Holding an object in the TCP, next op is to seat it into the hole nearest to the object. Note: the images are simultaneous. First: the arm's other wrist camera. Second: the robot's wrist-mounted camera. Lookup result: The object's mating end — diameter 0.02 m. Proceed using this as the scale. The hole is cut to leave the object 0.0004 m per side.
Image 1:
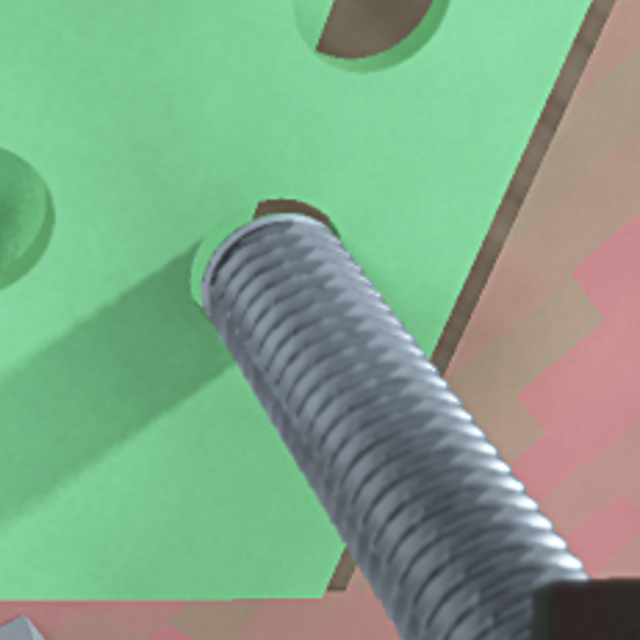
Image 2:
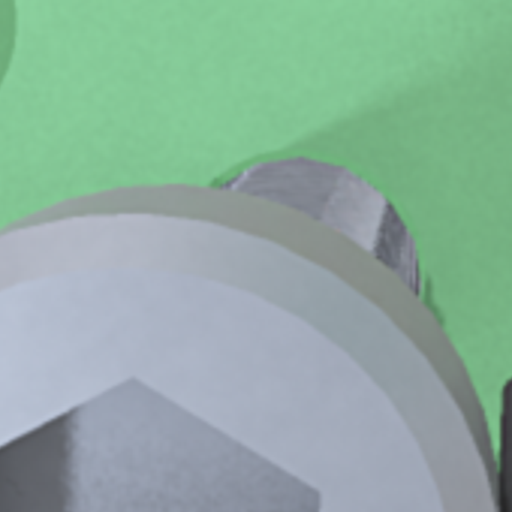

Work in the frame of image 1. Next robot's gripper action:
It's lined up and straight, so push it straight in.
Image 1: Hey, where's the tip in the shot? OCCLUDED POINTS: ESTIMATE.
(272, 275)
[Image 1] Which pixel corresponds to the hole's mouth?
(268, 269)
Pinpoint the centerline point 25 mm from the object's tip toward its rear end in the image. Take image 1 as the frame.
(345, 384)
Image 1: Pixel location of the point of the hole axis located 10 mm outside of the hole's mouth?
(295, 310)
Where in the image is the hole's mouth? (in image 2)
(298, 275)
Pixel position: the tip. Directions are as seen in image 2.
(299, 277)
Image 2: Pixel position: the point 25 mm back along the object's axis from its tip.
(276, 319)
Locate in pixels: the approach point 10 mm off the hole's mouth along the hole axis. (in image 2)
(290, 290)
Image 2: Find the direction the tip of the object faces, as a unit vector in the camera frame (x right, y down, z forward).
[-0.01, -0.13, 0.99]
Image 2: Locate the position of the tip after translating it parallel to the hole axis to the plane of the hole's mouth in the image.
(300, 274)
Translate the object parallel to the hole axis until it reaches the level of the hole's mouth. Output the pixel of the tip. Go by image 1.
(268, 269)
